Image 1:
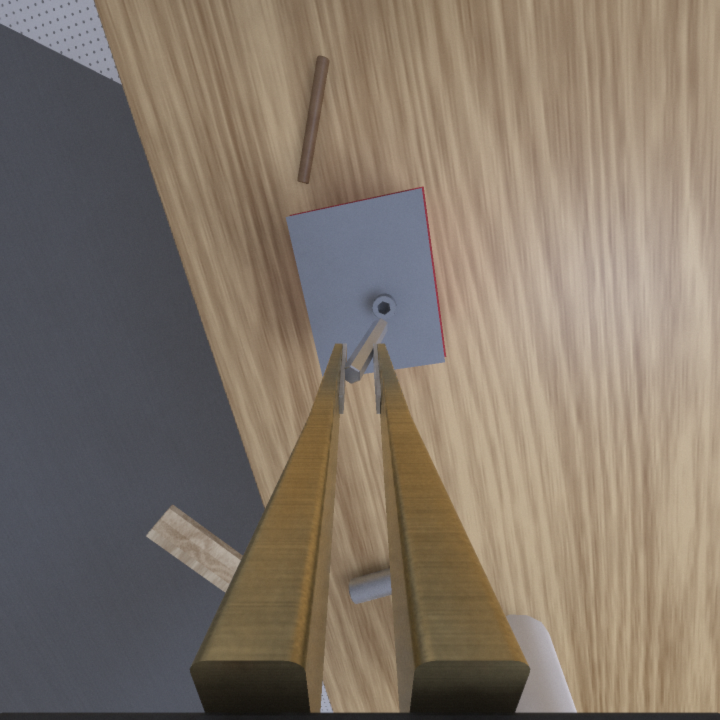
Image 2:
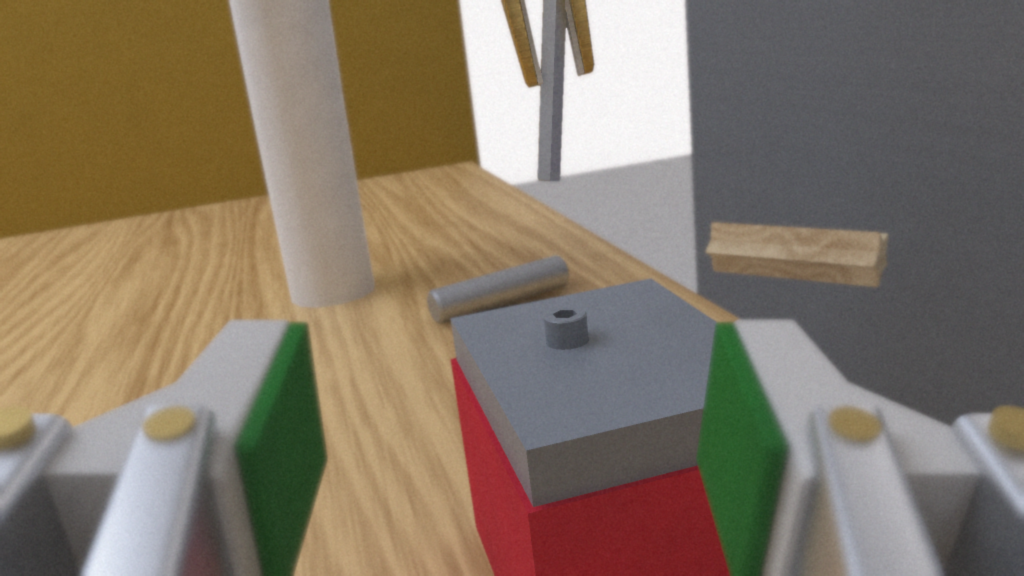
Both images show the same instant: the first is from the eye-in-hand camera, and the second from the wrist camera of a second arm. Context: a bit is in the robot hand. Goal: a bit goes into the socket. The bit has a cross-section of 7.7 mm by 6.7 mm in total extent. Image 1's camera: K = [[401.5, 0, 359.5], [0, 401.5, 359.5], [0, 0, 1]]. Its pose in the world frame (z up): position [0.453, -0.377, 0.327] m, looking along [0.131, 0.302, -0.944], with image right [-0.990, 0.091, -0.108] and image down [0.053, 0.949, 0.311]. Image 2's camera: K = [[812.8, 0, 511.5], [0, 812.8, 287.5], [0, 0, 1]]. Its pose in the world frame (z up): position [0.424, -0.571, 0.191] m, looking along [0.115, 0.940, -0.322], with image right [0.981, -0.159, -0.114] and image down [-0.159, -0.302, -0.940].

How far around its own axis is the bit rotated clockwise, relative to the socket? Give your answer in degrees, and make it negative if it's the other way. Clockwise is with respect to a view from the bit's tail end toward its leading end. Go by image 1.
11

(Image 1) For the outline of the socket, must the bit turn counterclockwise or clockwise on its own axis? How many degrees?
Counterclockwise, 11°

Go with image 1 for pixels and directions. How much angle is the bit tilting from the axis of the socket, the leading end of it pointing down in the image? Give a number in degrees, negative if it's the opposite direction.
-7

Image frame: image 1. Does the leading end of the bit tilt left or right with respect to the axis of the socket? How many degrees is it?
Right, 9°

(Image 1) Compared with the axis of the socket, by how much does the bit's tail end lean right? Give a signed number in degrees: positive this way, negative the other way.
-9
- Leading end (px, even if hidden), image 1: (380,325)
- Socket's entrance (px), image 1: (383,308)
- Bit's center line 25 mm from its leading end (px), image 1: (368,346)
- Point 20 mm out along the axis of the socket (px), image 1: (381,315)
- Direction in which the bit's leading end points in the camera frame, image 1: [0.25, -0.42, 0.87]
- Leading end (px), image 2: (548,180)
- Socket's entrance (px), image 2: (564,313)
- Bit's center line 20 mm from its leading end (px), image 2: (550,112)
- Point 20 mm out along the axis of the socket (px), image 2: (558,253)
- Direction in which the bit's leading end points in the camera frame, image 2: [-0.03, 0.98, 0.19]
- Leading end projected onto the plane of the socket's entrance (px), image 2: (562,314)
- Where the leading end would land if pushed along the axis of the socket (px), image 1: (385,308)
